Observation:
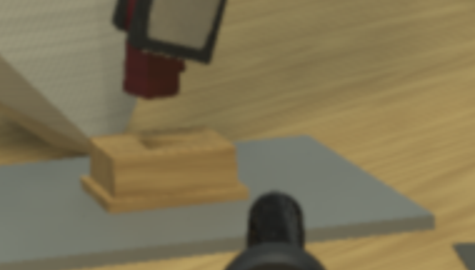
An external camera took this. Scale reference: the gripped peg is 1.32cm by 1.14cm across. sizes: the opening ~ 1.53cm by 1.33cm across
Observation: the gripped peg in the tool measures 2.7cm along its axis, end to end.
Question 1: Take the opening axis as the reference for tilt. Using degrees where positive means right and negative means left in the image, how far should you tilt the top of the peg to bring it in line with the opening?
-6°

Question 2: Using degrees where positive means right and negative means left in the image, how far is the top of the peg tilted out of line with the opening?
6°

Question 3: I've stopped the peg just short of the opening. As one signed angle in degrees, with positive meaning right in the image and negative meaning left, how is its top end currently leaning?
6°

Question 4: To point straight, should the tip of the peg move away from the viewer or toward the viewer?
away

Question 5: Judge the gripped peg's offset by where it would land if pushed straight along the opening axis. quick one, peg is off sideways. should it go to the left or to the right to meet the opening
to the right

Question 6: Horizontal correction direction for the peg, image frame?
right
